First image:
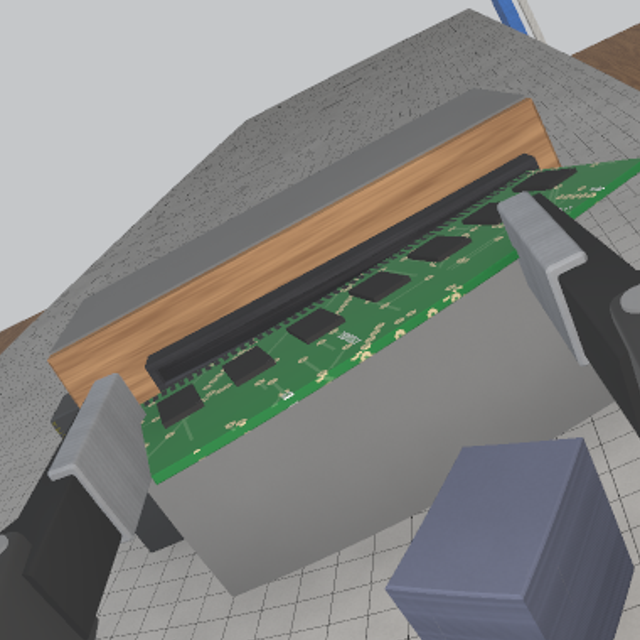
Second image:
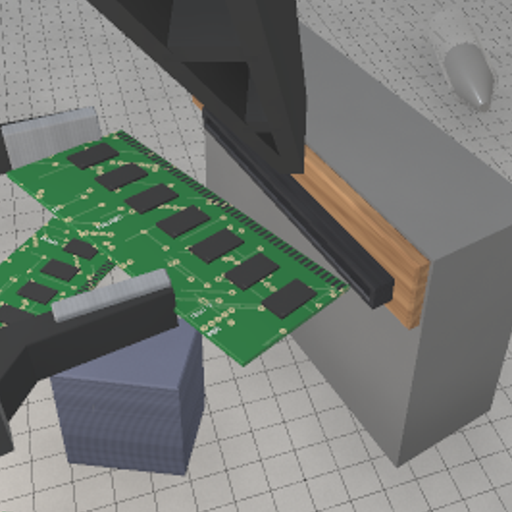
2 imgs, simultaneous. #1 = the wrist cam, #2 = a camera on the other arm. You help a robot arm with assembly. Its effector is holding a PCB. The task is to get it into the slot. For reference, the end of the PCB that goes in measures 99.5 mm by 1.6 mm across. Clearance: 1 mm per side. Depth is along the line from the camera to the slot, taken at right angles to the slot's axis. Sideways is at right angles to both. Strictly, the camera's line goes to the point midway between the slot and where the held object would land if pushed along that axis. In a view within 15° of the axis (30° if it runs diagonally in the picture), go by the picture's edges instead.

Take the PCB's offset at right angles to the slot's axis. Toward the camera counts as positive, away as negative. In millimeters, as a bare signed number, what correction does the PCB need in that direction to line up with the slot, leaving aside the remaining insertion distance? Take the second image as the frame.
-3.7

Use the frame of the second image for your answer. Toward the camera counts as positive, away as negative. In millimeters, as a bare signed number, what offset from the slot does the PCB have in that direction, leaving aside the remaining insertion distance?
3.7

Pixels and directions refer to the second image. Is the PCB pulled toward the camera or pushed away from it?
pulled

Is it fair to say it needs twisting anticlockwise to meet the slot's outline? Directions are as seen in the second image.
Yes

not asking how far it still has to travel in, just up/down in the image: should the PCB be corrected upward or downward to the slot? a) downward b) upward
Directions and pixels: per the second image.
a

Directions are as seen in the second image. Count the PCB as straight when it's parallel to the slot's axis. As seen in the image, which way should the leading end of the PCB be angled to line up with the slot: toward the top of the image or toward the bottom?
bottom

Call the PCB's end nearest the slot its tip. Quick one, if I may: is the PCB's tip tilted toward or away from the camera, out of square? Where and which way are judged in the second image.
Away

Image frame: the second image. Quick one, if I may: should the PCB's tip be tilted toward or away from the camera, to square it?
Toward
